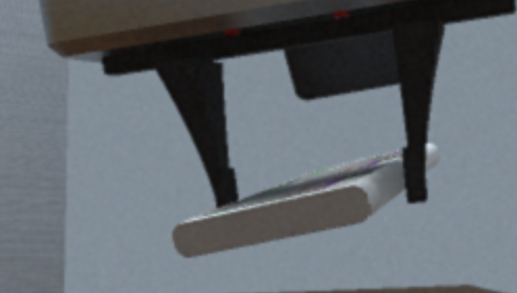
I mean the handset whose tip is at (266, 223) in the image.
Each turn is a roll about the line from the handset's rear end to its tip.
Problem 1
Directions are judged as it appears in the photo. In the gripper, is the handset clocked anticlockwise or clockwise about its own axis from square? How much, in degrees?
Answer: 6.3 degrees anticlockwise
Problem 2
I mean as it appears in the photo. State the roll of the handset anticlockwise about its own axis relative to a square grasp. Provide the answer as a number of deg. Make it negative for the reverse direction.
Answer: 6.3
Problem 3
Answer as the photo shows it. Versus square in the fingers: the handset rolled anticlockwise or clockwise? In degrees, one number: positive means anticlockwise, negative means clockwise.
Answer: 6.3
